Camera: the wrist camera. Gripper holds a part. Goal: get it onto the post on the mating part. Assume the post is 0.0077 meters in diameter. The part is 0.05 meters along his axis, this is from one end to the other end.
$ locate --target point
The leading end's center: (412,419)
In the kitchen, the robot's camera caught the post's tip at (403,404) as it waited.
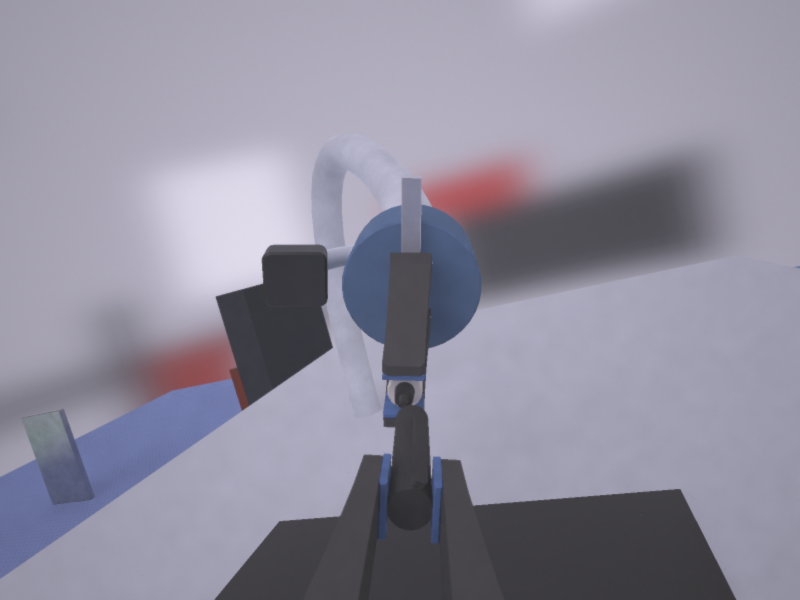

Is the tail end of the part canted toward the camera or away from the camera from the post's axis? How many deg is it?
away, 1.6 deg

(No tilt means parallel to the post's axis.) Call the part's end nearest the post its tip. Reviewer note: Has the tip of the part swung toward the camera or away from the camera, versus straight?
The tip has swung 1.6° toward the camera.

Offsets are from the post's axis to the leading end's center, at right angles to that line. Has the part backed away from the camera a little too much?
Yes

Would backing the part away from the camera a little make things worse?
Yes

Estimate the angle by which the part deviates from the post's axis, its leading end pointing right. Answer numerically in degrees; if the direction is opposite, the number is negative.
-0.8
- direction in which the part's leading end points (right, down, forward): [0.04, -0.20, 0.98]
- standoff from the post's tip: 2 mm
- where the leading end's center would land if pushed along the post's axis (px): (412,417)
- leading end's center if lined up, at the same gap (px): (403,406)
